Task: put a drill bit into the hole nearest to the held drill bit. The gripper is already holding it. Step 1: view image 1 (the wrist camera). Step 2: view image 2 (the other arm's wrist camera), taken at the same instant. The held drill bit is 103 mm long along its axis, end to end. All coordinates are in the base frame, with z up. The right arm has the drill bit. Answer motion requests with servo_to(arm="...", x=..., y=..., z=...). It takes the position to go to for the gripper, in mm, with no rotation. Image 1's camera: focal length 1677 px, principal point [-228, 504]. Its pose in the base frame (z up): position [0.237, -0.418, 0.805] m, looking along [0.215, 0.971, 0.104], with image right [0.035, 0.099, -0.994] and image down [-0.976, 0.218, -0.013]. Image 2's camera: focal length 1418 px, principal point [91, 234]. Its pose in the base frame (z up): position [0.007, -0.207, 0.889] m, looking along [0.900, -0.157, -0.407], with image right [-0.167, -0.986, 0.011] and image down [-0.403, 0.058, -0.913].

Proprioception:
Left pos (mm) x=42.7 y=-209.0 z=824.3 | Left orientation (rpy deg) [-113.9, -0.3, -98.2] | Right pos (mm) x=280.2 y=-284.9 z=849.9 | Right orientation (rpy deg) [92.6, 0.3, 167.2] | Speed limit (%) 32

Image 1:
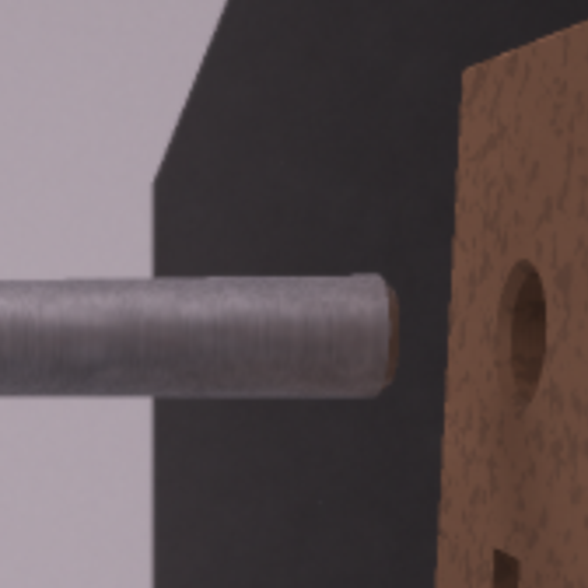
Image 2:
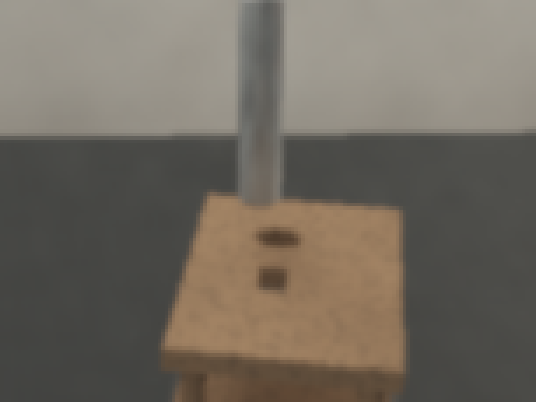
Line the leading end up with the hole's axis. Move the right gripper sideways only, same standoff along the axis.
servo_to(arm="right", x=278.6, y=-289.6, z=849.9)
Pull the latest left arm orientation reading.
[-113.9, -0.3, -98.2]
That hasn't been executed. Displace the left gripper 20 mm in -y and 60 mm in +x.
servo_to(arm="left", x=102.7, y=-229.0, z=824.3)
